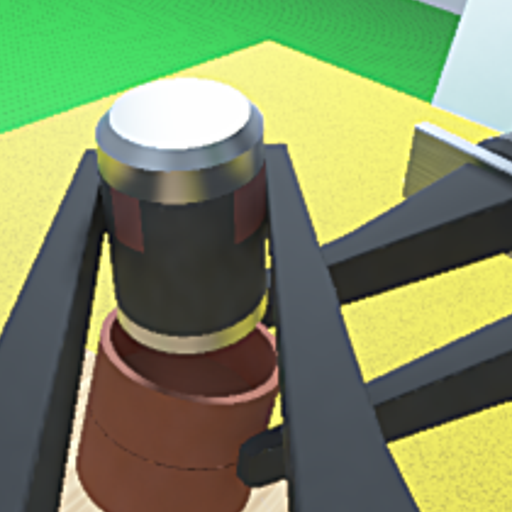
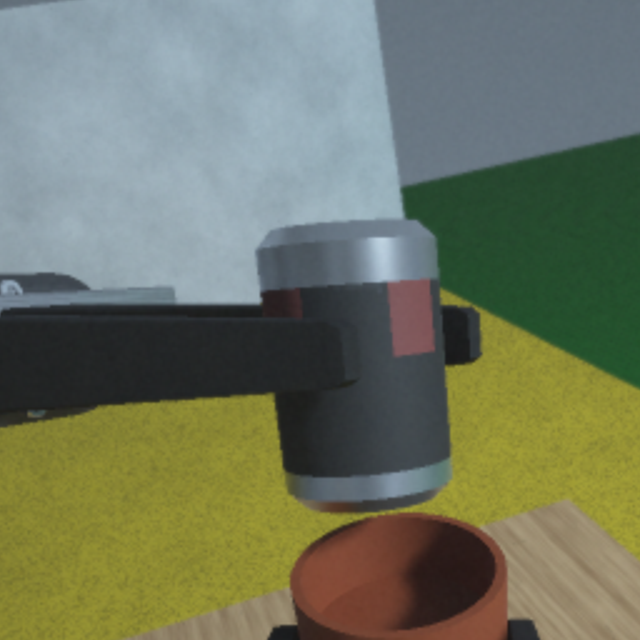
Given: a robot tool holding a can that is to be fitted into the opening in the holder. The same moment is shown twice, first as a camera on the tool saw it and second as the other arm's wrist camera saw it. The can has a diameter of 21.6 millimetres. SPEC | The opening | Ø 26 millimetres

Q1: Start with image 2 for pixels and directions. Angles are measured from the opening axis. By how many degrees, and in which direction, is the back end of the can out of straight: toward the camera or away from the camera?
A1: 18°, away from the camera
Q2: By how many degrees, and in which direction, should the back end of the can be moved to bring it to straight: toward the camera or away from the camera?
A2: 18°, toward the camera
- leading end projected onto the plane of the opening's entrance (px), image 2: [377, 552]
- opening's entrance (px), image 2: [398, 569]
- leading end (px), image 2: [371, 497]
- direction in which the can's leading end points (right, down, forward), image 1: [0.02, 0.86, 0.50]
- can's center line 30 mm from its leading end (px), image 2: [346, 251]
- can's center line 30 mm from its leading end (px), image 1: [180, 130]
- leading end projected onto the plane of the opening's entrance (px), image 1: [180, 359]
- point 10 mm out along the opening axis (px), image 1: [207, 286]
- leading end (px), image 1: [192, 309]
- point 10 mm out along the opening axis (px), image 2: [391, 504]
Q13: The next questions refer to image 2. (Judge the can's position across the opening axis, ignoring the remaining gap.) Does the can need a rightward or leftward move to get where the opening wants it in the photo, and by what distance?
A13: Rightward, 2.5 mm
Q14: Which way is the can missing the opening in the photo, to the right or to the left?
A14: It's missing it to the left.
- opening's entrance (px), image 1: [194, 343]
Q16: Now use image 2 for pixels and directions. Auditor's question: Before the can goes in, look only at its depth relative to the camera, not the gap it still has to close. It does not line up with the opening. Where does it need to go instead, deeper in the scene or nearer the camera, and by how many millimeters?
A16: Nearer the camera, 4.6 mm
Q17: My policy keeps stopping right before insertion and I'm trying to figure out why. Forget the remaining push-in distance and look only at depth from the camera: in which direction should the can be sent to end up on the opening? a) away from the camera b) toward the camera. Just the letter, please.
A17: b
